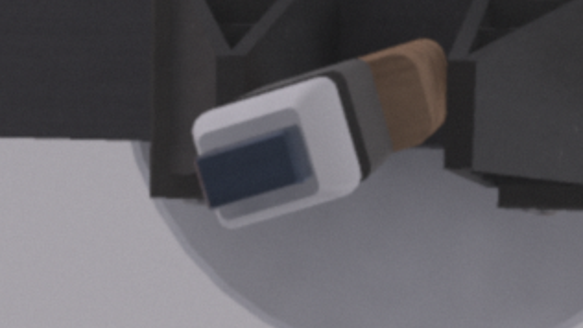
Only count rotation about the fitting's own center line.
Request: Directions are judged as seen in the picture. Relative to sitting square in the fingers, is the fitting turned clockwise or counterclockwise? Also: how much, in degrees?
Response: Counterclockwise, 18 degrees
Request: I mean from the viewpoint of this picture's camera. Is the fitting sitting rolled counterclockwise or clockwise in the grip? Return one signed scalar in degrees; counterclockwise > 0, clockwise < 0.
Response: +18
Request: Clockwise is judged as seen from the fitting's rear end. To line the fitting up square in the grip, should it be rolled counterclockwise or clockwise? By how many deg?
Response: Counterclockwise, 18 degrees
